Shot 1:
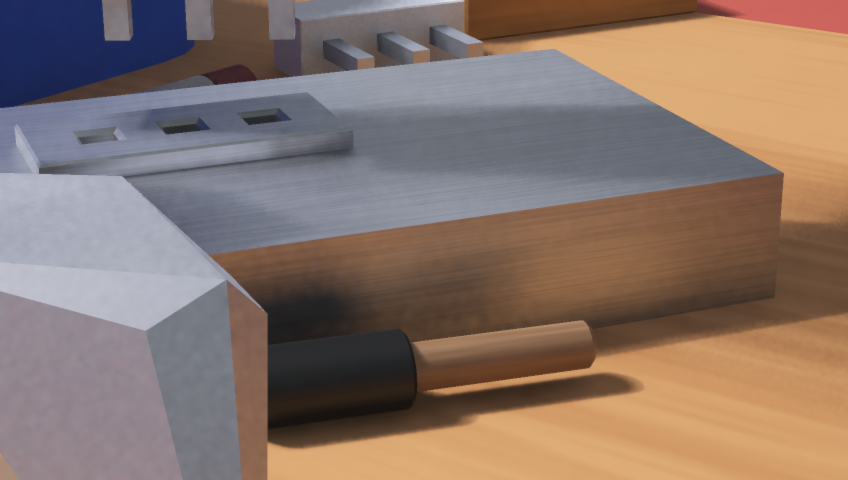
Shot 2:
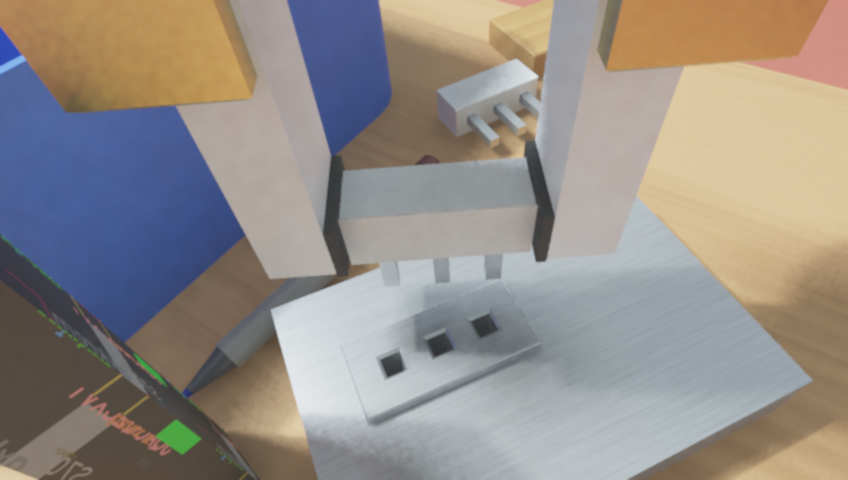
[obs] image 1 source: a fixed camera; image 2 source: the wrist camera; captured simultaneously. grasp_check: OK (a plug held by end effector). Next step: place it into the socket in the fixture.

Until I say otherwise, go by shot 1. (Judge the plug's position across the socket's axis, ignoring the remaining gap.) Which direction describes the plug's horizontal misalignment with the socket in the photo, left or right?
Right
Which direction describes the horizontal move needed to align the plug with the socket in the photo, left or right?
Left
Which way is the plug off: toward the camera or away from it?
Away from the camera, 12.1 mm.
